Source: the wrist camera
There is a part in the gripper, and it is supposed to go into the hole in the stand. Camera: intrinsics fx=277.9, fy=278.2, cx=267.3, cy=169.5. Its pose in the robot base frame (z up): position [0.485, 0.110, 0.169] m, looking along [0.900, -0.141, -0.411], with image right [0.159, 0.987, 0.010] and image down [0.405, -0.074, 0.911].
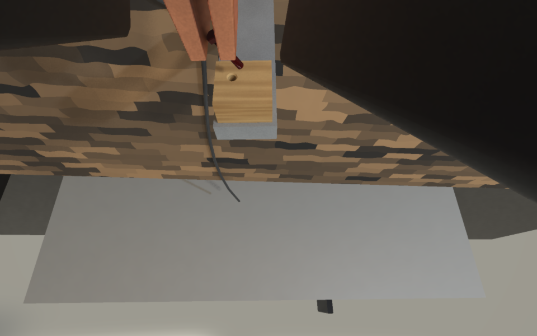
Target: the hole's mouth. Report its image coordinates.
(231, 77)

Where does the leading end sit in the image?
(240, 66)

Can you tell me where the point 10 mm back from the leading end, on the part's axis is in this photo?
(225, 49)

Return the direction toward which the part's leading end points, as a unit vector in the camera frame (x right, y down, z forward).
[0.50, 0.32, 0.81]

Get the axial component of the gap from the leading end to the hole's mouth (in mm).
12

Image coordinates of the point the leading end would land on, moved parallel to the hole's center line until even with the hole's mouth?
(243, 86)

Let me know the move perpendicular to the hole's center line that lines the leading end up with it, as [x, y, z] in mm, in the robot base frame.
[-0.8, -5.3, -5.3]

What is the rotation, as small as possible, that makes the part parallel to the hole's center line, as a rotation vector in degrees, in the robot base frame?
[0, -2, -29]

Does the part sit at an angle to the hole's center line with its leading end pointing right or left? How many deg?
29 degrees right

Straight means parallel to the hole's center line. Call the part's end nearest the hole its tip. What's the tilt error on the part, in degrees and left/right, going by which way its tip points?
29° right

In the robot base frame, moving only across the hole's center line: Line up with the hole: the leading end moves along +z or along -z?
-z

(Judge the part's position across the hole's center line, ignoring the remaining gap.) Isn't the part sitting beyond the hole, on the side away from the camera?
No

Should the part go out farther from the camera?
Yes

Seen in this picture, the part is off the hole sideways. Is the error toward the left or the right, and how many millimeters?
Toward the right, 4 mm

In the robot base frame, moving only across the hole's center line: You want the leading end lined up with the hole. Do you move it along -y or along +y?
-y
